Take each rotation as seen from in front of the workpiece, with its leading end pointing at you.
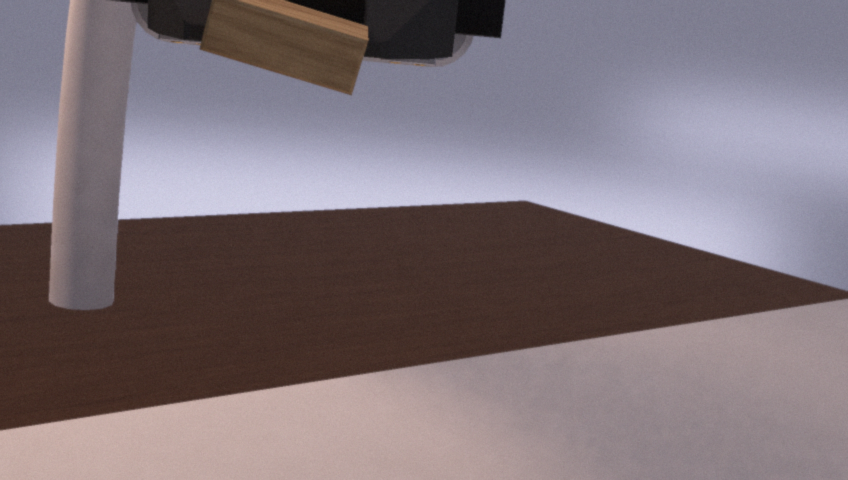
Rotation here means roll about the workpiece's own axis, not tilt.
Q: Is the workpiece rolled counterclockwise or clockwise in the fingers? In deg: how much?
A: Clockwise, 12 degrees
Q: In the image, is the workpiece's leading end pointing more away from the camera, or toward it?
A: Toward
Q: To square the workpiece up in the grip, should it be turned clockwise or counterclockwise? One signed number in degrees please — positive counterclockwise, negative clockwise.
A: 12
